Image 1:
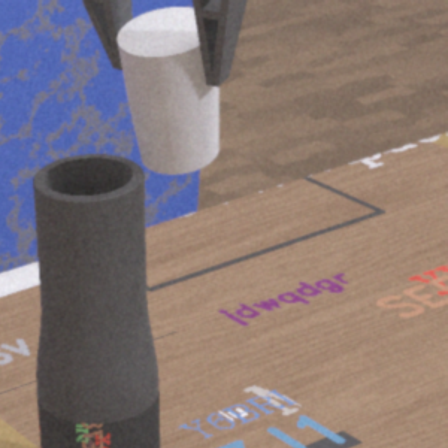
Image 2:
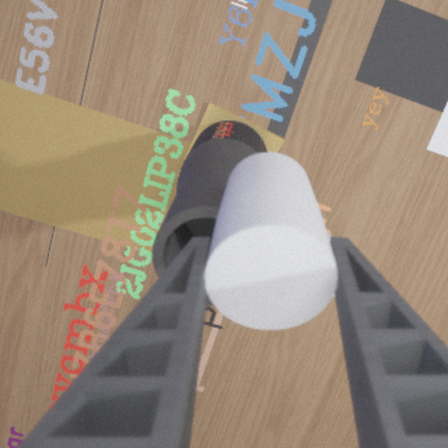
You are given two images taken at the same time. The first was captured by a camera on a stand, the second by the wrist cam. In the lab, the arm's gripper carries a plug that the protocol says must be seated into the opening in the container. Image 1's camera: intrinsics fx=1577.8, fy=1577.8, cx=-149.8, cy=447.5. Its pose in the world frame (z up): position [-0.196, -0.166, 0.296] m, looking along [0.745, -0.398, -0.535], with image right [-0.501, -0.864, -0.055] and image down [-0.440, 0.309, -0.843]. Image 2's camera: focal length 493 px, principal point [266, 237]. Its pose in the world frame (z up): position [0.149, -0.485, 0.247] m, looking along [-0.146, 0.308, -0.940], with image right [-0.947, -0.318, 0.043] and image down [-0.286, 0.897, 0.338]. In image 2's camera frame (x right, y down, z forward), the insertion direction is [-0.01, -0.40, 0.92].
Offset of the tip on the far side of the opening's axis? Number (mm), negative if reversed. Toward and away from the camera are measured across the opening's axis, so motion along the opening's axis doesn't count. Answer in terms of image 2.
-23.2

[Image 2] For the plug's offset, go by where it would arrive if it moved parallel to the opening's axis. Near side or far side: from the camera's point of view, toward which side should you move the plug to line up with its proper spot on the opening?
Far side
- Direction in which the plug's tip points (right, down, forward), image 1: [0.23, 0.73, 0.64]
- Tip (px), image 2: [268, 190]
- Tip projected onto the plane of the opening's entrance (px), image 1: [179, 159]
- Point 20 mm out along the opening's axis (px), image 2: [199, 294]
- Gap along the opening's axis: 2.0 mm
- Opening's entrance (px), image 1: [88, 176]
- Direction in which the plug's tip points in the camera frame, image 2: [-0.01, -0.55, 0.84]
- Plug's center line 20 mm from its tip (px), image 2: [269, 230]
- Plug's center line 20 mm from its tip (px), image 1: [173, 92]

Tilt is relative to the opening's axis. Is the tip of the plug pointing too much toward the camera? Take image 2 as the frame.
Yes
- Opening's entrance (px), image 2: [207, 259]
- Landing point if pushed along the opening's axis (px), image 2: [268, 188]
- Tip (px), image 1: [179, 152]

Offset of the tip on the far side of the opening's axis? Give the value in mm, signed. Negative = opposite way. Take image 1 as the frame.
8.1

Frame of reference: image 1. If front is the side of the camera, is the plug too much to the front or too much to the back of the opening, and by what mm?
Too much to the back, 8.1 mm.
